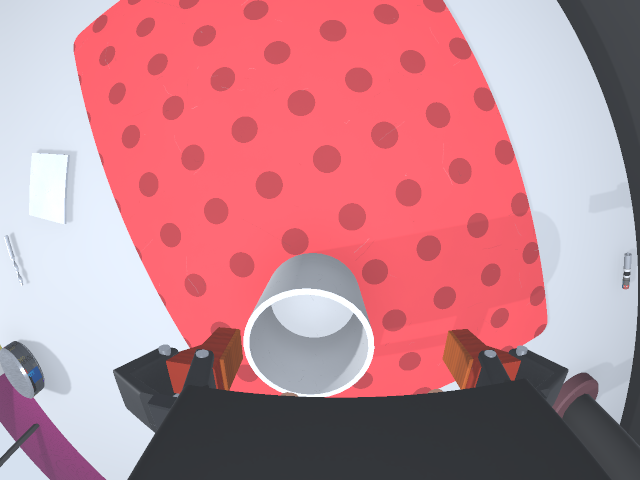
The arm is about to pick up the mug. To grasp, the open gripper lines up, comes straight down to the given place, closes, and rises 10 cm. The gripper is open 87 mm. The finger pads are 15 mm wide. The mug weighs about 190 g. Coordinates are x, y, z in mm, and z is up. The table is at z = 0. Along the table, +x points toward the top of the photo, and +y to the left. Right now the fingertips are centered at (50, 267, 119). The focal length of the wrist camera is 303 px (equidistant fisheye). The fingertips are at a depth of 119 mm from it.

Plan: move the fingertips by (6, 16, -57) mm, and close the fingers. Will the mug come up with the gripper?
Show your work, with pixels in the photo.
Open fingertips: (239, 284) and (386, 288)
Their height above the table: 62 mm
Way in: clear.
The fingers overlap it by 15 mm from their tips.
They meet a corner or a slope.
That's too steep for friction to hold.
Answer: No

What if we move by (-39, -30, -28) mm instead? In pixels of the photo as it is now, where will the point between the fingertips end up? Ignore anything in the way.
(393, 378)

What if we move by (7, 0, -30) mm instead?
(342, 304)

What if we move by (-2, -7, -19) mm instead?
(358, 331)

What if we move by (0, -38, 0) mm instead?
(432, 344)

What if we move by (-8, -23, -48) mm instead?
(380, 314)

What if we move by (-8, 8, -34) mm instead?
(326, 326)

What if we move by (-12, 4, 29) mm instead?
(336, 418)

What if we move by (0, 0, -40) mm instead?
(341, 308)
